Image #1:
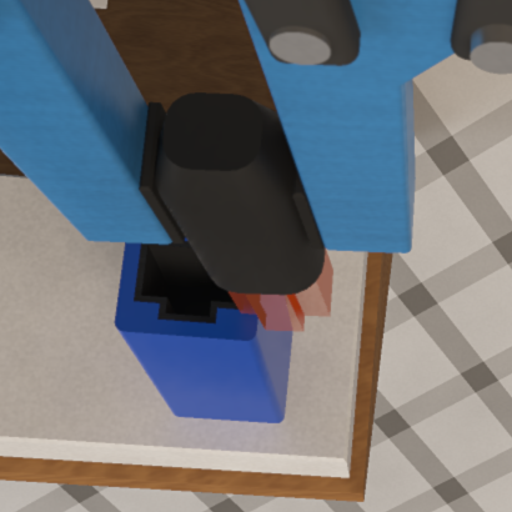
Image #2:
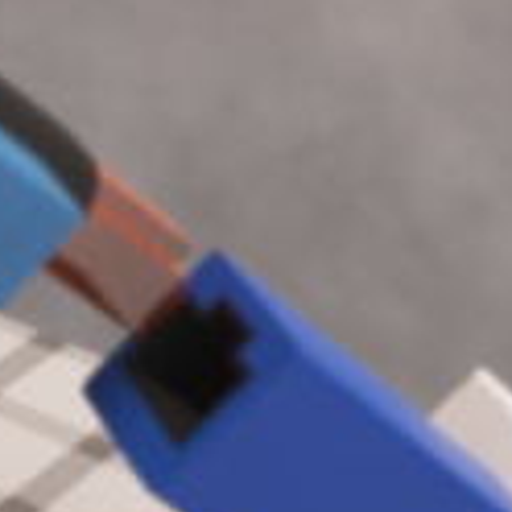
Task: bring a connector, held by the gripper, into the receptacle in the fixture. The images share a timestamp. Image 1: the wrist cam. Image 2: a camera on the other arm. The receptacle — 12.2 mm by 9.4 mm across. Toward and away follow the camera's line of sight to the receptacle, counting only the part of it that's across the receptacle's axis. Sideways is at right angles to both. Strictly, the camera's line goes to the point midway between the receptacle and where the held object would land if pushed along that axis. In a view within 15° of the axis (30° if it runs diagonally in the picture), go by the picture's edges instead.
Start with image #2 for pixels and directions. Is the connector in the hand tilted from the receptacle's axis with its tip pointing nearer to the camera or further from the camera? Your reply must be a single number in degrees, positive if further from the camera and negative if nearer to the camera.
5
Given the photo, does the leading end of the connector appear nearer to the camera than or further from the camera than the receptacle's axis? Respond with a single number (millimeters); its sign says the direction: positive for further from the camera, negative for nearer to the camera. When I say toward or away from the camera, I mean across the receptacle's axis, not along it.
12
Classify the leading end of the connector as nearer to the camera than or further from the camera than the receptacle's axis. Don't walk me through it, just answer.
further
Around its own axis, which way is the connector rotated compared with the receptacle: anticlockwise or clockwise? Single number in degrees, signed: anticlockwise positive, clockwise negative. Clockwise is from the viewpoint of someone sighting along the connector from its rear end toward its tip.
1
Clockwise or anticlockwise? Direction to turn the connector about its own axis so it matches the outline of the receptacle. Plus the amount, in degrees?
clockwise, 1°
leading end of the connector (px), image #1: (287, 292)
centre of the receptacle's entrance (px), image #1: (192, 273)
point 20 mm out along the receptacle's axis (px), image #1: (165, 210)
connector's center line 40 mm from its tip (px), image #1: (222, 151)
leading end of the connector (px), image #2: (139, 280)
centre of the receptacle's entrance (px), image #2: (184, 370)
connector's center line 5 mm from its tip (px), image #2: (105, 254)
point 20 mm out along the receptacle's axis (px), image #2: (30, 253)
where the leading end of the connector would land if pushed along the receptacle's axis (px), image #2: (144, 283)
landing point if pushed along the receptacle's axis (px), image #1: (288, 293)
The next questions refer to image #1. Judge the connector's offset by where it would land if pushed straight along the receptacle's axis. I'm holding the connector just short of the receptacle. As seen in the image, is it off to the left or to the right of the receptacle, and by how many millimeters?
To the right, 11 mm
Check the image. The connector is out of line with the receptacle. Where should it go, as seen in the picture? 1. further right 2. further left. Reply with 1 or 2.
2
